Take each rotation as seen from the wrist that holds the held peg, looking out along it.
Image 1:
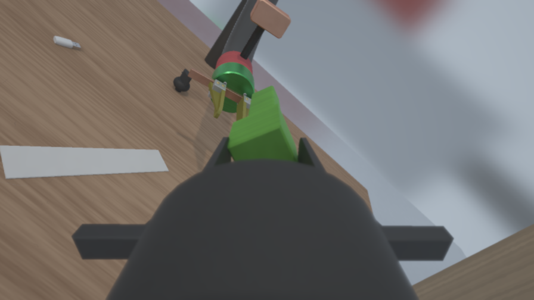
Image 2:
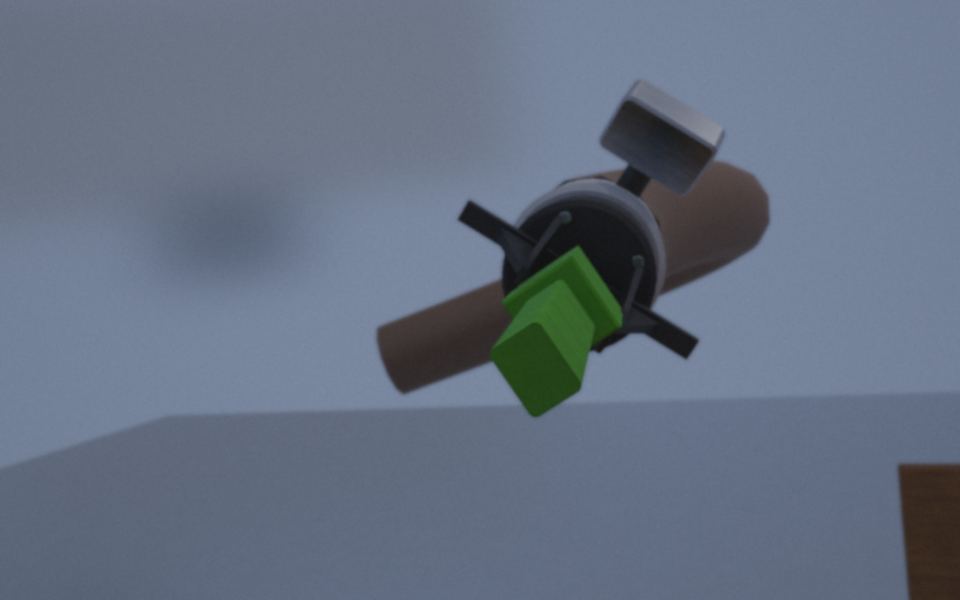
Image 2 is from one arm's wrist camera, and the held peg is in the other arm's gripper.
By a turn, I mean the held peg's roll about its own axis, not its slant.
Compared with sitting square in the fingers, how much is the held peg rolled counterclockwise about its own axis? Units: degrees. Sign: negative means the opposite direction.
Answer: 24
